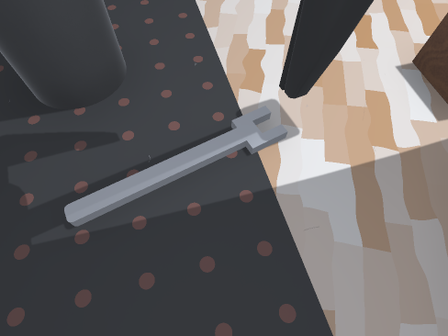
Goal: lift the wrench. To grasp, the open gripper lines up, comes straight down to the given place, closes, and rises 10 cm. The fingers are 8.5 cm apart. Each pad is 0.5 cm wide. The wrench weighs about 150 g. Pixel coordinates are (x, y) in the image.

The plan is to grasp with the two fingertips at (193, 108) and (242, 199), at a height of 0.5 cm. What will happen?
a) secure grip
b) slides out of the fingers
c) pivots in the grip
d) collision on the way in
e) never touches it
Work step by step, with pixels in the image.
Way in: clear.
The fingers overlap it by 0.3 cm from their tips.
Width at the pads: 1.3 cm
Once gripped, the pads press on it head-on.
Weight: about 150 g
Center of mass: (191, 160), 1.9 cm horizontally from the middle of where it's gripped
The pads can hold that.
Answer: a
